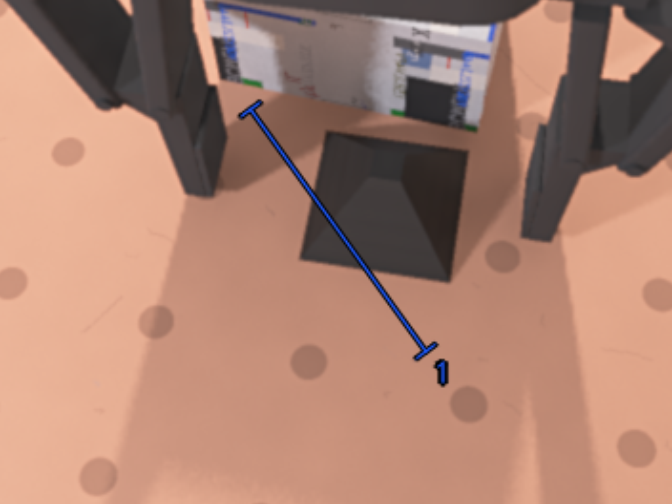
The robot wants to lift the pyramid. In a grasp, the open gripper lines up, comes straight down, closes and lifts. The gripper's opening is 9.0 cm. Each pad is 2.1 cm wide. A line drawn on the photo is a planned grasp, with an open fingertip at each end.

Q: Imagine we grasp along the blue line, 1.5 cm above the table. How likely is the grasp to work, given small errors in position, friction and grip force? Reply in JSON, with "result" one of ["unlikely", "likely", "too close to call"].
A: {"result": "unlikely"}
